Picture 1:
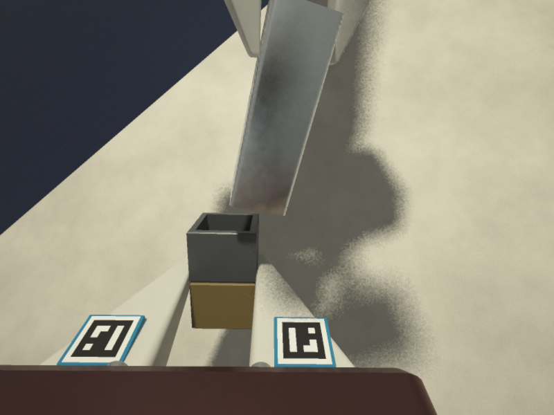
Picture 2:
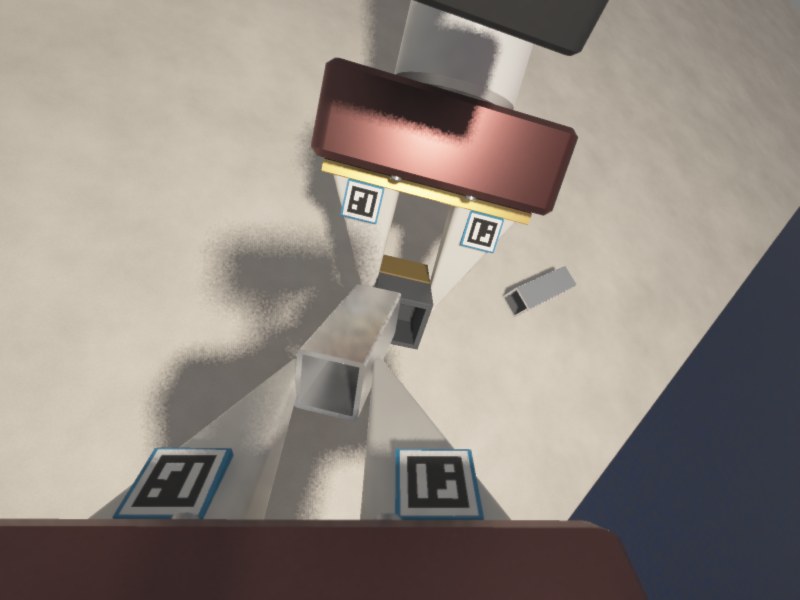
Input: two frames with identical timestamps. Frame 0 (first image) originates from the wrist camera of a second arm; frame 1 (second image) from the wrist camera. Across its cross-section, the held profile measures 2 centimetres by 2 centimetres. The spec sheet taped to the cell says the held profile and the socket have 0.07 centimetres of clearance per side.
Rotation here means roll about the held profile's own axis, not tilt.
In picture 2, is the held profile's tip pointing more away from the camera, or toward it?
Away
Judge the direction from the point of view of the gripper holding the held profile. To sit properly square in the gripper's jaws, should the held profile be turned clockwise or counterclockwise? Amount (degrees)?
9° counterclockwise
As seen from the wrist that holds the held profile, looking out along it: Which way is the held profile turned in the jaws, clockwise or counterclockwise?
Clockwise
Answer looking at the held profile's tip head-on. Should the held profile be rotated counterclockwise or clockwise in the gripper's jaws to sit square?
Clockwise
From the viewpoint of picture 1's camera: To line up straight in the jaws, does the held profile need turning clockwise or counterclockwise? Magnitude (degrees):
9° counterclockwise
